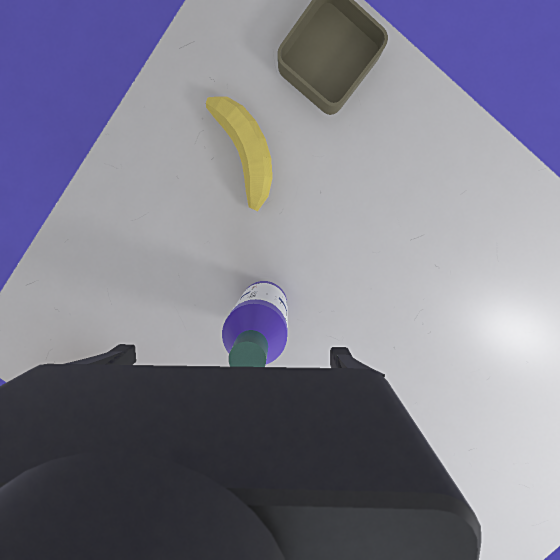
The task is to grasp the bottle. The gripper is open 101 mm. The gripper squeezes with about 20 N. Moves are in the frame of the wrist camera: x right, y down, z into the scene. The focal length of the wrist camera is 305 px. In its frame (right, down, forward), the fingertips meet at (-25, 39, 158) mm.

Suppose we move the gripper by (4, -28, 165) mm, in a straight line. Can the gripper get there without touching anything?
No.
